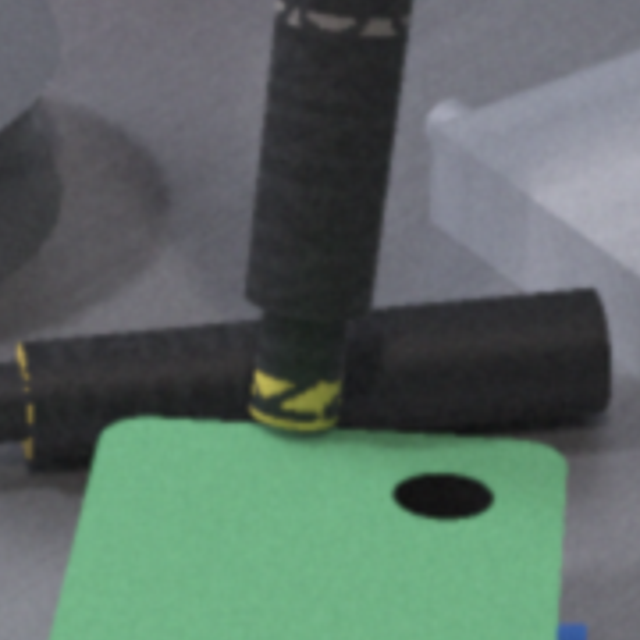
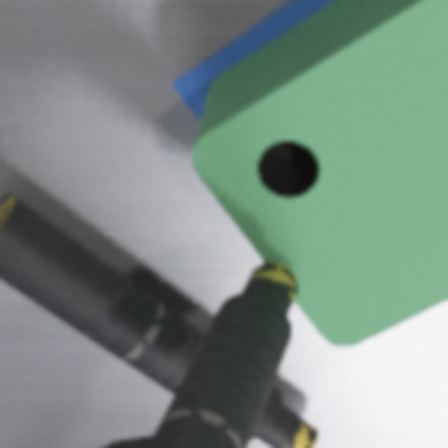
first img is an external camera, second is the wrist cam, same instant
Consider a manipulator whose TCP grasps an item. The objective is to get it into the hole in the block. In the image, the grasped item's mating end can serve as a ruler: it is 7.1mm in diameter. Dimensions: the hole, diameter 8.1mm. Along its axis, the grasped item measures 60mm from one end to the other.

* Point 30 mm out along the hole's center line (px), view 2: (271, 304)
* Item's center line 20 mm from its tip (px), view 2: (232, 374)
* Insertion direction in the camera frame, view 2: [0.09, -0.68, 0.73]
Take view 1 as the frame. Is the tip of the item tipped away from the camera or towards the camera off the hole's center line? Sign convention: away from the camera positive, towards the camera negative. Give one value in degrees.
-10
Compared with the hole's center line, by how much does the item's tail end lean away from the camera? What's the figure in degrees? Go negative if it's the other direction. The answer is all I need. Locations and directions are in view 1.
10
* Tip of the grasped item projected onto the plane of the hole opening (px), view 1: (293, 425)
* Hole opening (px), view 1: (443, 496)
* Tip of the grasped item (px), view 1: (293, 416)
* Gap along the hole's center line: 0.8 mm
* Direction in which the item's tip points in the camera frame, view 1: [-0.09, 0.95, 0.29]
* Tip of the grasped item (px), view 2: (274, 282)
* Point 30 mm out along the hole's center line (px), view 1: (459, 148)
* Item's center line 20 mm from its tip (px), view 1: (322, 179)
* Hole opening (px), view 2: (288, 169)
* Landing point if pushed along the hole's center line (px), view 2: (274, 279)
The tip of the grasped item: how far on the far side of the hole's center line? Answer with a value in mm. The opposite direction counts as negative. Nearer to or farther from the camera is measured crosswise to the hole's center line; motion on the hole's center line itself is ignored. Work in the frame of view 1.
11.2
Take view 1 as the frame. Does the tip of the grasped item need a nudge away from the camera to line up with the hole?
No
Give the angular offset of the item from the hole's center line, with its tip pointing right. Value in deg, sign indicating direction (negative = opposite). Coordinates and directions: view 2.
11
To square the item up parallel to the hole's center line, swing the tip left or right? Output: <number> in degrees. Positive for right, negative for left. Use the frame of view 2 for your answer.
-11
